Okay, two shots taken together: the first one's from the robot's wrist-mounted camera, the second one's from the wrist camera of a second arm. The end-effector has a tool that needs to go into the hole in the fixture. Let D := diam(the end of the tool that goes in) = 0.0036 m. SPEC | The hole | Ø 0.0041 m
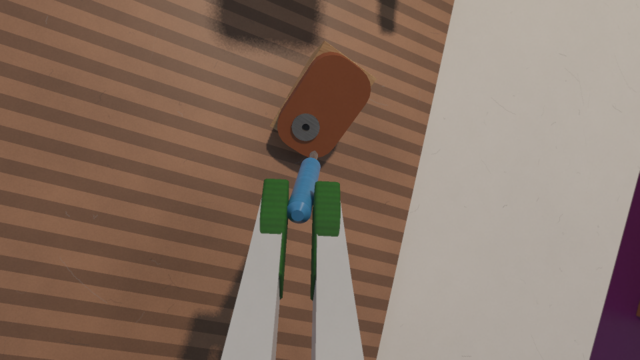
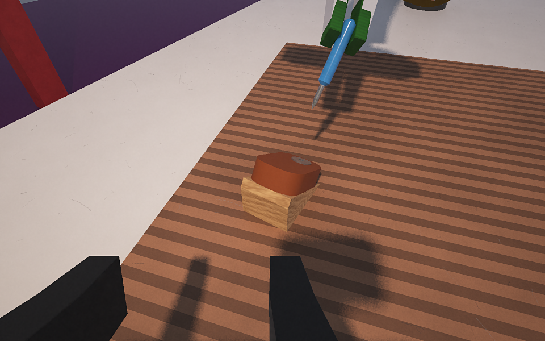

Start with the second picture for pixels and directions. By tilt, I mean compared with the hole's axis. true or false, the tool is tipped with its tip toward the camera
true
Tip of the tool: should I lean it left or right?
Right.
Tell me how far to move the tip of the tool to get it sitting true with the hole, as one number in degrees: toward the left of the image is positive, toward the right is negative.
-6.6°
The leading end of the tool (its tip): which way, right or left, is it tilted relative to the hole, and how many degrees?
Left, 6.6°
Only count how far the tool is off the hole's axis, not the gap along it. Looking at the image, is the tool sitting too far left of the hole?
Yes
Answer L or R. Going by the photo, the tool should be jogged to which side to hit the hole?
R
